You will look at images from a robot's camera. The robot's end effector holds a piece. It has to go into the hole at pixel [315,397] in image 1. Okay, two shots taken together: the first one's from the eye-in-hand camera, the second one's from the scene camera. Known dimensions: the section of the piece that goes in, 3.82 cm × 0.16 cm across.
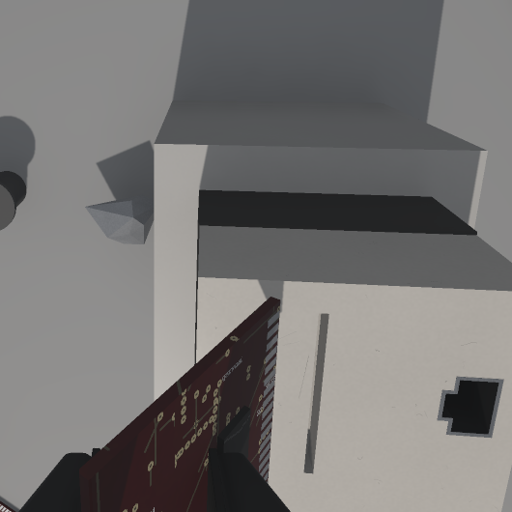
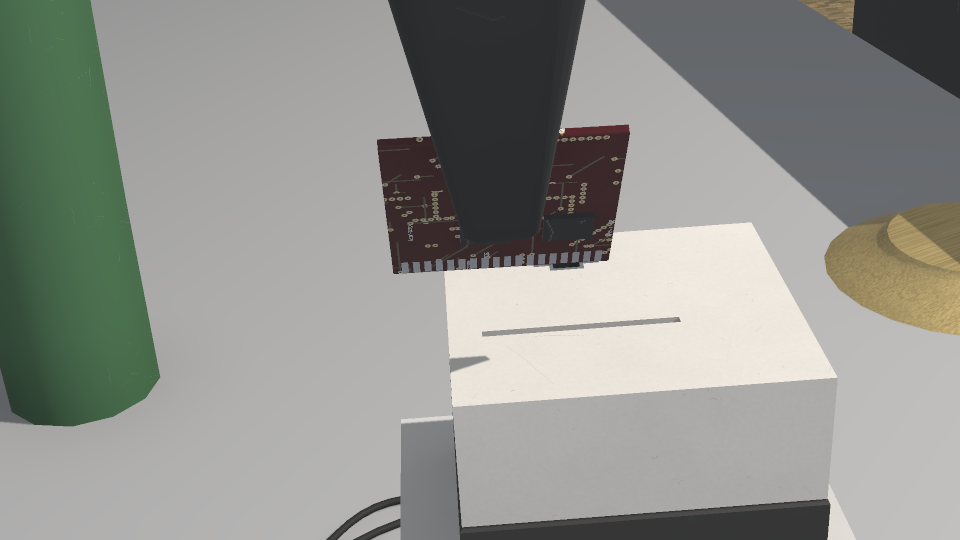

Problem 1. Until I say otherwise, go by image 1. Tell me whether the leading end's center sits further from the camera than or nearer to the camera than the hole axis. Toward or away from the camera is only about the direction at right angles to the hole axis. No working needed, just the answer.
Nearer
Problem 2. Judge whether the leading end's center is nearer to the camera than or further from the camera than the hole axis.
Nearer
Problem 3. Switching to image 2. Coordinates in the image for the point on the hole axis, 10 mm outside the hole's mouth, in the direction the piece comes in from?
[580, 281]
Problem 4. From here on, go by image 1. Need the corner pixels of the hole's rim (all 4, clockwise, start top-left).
[318, 313], [329, 313], [313, 473], [303, 472]
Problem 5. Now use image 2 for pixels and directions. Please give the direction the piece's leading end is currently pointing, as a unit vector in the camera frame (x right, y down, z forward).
[0.00, 0.49, 0.87]
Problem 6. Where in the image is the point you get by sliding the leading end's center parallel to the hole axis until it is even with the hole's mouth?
[506, 367]
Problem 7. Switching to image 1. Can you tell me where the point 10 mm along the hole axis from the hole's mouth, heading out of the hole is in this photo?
[326, 434]
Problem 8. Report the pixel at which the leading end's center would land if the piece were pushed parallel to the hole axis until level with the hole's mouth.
[256, 327]
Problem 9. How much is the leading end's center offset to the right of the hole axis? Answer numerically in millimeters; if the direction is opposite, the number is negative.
-8
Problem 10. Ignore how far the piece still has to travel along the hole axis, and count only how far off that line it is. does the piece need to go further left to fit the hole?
no
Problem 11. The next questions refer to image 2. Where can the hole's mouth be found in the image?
[581, 326]
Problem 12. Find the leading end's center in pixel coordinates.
[500, 263]
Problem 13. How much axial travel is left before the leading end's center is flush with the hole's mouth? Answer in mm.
22 mm
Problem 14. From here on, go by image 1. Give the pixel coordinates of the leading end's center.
[269, 404]
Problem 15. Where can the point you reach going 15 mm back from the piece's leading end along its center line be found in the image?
[218, 466]
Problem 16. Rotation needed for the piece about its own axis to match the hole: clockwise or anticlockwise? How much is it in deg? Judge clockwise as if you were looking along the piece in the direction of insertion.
0°
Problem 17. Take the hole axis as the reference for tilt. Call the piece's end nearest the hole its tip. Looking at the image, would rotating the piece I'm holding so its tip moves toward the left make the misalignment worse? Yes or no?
No
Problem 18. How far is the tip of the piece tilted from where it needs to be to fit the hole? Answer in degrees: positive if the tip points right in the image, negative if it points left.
+32°
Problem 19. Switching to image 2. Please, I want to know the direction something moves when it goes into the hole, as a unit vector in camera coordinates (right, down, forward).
[0.06, 0.89, 0.46]
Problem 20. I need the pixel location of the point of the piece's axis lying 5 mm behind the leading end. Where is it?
[501, 249]
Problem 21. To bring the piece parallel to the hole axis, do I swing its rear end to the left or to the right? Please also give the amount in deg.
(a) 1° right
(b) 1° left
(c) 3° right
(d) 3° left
d
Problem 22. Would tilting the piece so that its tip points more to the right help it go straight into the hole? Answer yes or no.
yes
